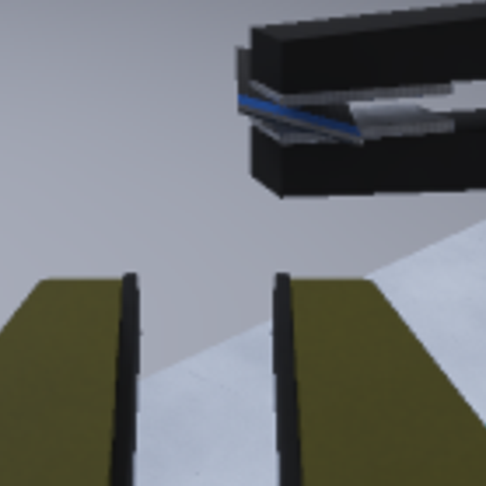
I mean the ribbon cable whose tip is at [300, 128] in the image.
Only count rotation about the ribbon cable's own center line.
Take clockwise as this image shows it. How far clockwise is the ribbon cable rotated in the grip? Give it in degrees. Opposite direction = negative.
16
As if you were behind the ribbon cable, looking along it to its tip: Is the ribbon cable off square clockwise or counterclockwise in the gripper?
Counterclockwise
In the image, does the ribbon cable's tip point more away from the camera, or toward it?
Toward
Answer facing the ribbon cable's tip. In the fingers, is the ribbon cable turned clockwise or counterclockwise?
Clockwise
